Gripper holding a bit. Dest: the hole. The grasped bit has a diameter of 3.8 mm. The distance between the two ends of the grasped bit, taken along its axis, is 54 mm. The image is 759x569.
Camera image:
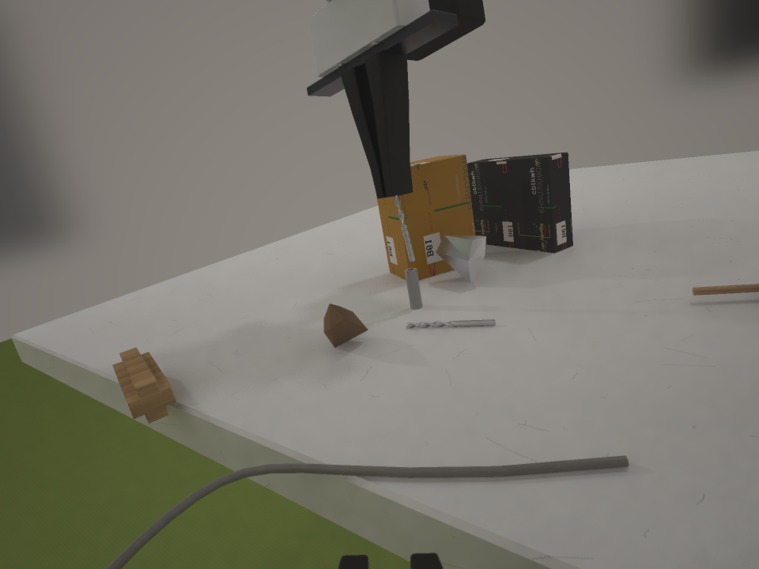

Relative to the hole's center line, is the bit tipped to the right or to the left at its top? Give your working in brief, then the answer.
Lower end at [412, 261]
30 mm back along its center line: [401, 217]
If it were straight, that would be at [405, 217]
The difference has a component of 3.9 px to the left
At about 1.53 px/mm, that's 3.9 / 1.53 = 2.5 mm
Its top leans asin(2.5 / 30) = 5° that way, so its lower end points to the right
=> left
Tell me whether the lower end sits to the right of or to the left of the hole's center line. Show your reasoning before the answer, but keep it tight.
Lower end at [412, 261], hole at [410, 269]
Gap along the axis ≈ 6.3 mm
Pushed straight in, it lands at [413, 270]
Its miss has a component of 3.3 px to the right
Scale that way ≈ 1.48 px/mm
Offset = 3.3 / 1.48 = 2.2 mm
=> right
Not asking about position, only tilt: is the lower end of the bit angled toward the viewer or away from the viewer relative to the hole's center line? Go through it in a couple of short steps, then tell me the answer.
If it were straight, the bit would be seen about 75° from end-on
It's seen about 80° from end-on
Its top leans 80 - 75 = 5° away from the viewer, so its lower end points toward the viewer
=> toward
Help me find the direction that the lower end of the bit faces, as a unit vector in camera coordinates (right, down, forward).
[0.25, 0.95, 0.20]
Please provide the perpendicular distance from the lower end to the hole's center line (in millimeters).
3.1
